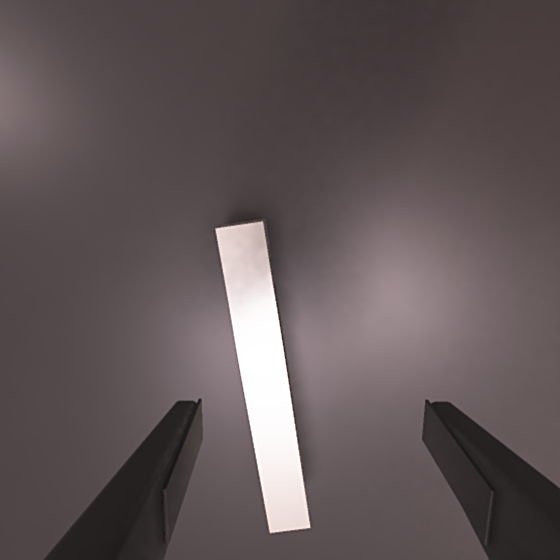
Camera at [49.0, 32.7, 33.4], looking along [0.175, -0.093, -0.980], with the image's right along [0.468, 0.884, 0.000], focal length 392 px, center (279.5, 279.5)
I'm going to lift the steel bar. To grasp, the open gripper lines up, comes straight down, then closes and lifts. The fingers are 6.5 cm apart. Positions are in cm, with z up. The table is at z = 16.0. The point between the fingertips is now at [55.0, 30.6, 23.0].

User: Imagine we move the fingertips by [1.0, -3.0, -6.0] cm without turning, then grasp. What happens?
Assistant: It's held firmly, and lifts cleanly.

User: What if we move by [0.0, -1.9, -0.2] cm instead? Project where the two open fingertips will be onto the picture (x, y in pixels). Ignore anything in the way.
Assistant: [149, 441] and [362, 442]

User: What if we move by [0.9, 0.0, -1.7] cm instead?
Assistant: [225, 414] and [416, 414]

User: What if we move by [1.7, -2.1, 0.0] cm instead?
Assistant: [171, 491] and [382, 492]

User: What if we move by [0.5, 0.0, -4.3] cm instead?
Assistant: [229, 370] and [390, 371]

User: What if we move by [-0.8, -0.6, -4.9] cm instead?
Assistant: [203, 344] and [360, 345]

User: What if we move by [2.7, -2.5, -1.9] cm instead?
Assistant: [191, 479] and [372, 479]

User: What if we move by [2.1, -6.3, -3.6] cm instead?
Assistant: [111, 478] and [270, 478]
